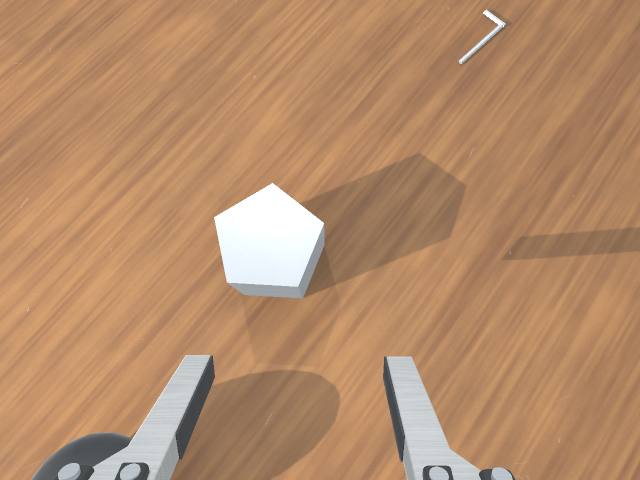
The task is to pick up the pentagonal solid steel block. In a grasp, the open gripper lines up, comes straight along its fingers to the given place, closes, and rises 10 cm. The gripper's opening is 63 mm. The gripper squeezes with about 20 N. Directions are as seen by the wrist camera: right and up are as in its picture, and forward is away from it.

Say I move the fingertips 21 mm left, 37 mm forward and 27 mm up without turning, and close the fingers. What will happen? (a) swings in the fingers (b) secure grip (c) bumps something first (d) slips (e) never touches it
e

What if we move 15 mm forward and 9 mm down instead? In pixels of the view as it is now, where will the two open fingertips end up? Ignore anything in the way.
(223, 376) and (377, 377)

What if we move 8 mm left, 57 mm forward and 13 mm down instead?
(227, 356) and (350, 357)

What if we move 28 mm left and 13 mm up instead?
(138, 331) and (307, 332)

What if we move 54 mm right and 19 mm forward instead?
(353, 352) and (504, 353)

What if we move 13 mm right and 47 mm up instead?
(247, 240) and (417, 240)

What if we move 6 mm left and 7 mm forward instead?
(203, 360) and (364, 361)

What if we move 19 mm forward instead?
(225, 352) and (375, 352)
